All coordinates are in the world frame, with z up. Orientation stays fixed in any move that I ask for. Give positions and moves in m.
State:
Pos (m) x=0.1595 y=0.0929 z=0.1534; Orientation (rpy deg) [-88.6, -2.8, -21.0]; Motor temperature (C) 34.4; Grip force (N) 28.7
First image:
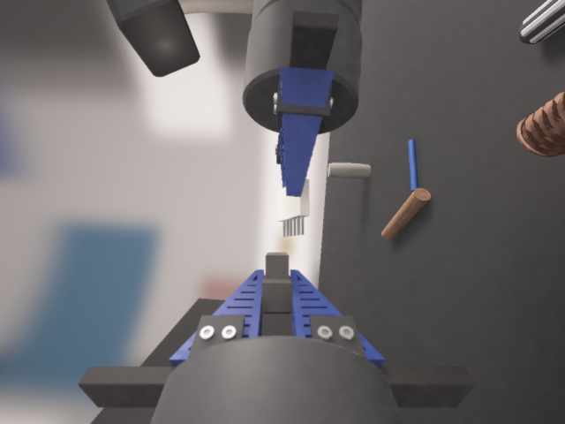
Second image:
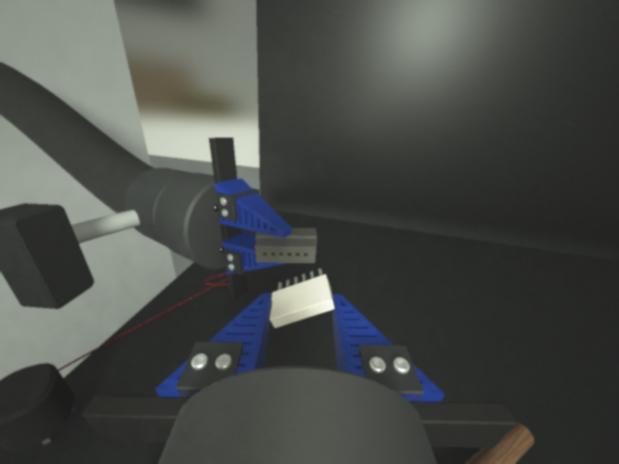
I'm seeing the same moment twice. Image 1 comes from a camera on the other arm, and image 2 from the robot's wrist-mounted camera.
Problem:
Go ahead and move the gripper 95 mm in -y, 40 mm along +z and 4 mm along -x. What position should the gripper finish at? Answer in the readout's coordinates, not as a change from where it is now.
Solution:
x=0.1555 y=-0.0021 z=0.1934
